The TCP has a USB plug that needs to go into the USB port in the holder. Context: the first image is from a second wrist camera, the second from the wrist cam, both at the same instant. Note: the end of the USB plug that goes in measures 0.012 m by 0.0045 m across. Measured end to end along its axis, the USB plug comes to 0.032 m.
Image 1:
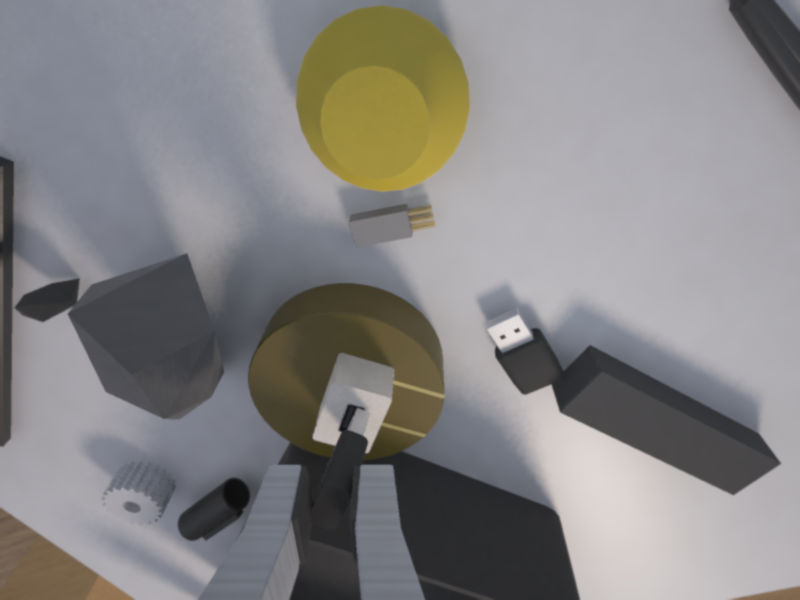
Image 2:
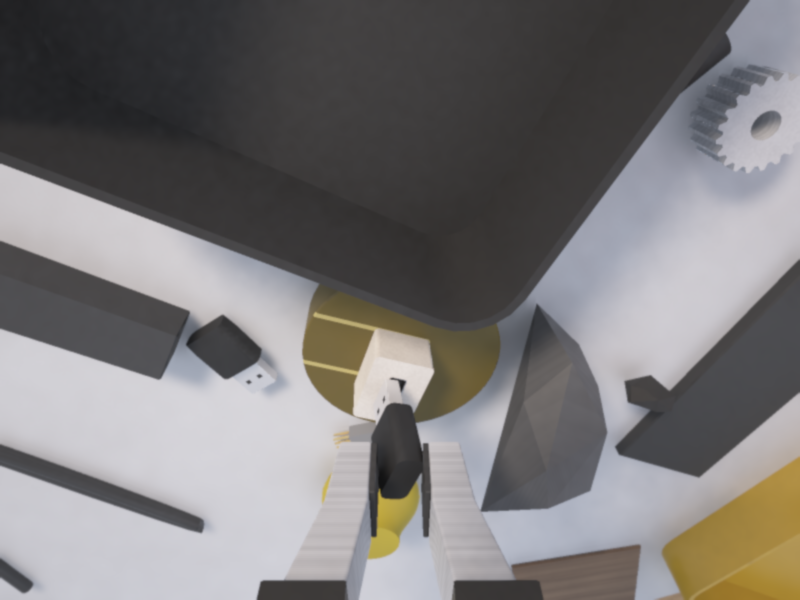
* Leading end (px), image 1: (358, 422)
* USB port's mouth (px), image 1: (350, 419)
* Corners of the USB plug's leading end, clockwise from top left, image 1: (357, 407), (370, 412), (359, 437), (346, 432)
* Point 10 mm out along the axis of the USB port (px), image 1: (346, 444)
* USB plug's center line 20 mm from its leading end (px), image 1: (341, 472)
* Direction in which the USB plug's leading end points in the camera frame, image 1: [0.16, -0.49, 0.86]
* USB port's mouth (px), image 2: (392, 393)
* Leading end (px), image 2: (385, 392)
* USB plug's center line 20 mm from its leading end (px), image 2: (395, 444)
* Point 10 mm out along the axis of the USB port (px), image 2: (393, 416)
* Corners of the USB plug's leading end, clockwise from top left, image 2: (384, 378), (398, 380), (385, 406), (372, 404)
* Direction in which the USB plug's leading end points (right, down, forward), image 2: [-0.16, -0.59, 0.79]
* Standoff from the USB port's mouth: 0.4 mm
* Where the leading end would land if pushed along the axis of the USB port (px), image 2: (385, 391)
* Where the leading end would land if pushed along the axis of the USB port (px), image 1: (358, 421)

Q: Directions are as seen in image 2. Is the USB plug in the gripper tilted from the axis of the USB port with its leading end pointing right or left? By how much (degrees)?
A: 6.7 degrees left

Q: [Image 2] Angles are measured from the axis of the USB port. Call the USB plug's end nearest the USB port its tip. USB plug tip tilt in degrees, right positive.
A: -6.7

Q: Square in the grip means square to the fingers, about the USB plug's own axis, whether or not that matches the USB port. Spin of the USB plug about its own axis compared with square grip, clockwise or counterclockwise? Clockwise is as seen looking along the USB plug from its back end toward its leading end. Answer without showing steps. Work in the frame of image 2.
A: Clockwise

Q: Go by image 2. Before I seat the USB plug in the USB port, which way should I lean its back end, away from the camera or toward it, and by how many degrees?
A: Toward the camera, by 2.8 degrees.

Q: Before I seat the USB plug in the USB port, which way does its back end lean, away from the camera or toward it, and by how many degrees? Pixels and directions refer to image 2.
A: Away from the camera, by 2.8 degrees.

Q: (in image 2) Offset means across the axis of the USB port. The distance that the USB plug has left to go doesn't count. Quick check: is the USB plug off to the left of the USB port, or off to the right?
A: It's off to the left.

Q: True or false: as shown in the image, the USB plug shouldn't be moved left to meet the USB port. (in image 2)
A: True
